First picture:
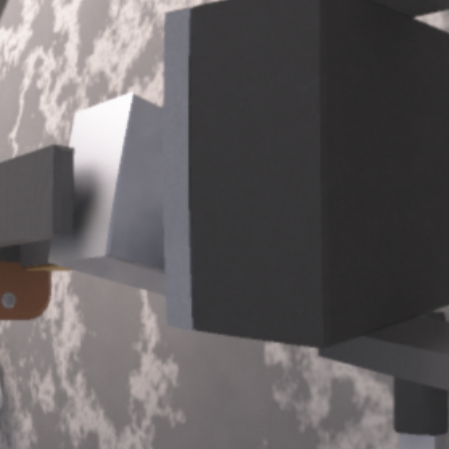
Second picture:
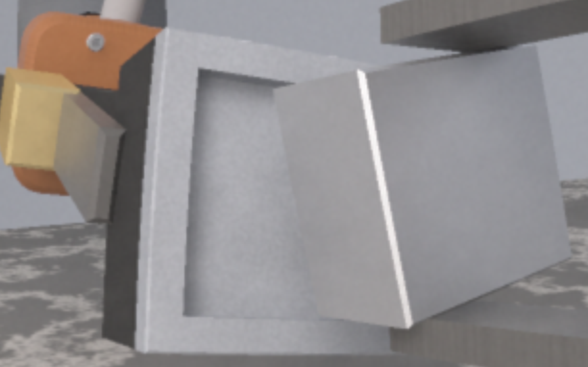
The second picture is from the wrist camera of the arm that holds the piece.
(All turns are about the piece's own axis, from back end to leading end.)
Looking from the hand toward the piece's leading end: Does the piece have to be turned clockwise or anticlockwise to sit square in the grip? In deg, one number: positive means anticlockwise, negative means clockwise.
-11.4
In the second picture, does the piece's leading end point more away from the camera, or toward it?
away
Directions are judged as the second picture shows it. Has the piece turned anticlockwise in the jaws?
yes
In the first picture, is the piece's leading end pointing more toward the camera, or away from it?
toward
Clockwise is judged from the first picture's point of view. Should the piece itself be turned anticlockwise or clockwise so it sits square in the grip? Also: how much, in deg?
anticlockwise, 11.4°
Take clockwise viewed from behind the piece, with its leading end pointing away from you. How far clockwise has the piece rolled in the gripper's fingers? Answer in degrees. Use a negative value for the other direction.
-11.4
